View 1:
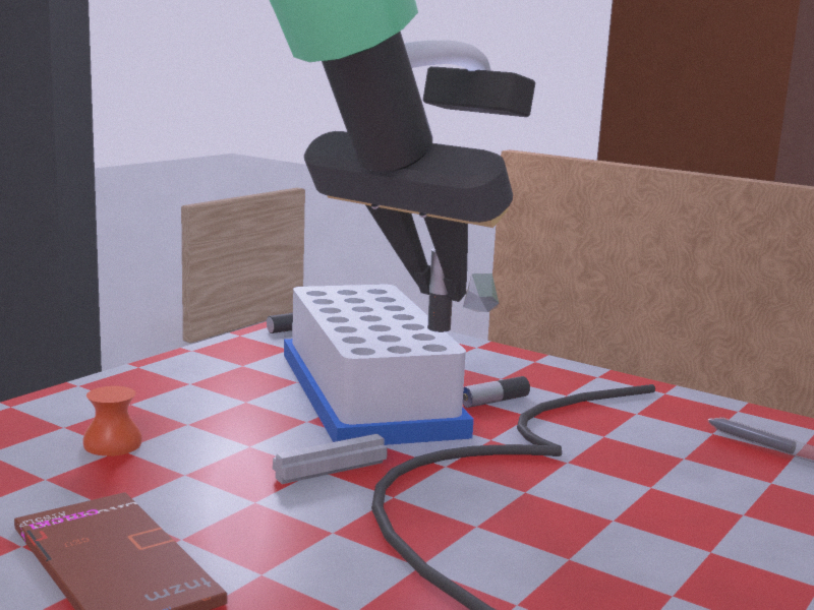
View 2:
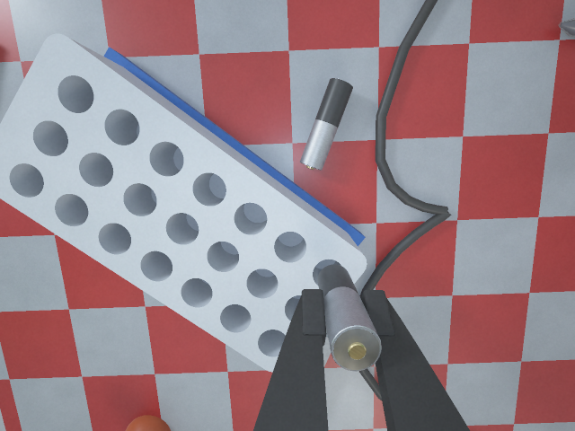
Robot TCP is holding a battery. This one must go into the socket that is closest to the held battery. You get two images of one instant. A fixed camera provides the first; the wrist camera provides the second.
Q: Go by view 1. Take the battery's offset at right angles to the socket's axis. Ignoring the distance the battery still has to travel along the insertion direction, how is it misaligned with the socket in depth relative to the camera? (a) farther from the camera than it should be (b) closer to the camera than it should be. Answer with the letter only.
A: a
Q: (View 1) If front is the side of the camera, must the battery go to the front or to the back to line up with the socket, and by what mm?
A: To the front, 1.4 mm.
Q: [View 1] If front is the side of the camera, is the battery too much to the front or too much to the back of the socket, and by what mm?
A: Too much to the back, 1.4 mm.
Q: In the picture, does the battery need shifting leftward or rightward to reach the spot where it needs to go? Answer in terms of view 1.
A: It needs shifting leftward.
